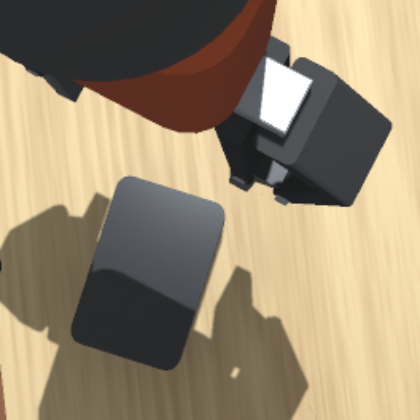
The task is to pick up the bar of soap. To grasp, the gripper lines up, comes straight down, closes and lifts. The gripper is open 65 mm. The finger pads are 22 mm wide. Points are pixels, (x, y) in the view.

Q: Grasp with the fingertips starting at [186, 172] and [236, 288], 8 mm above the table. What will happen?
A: It slips out as the fingers close.
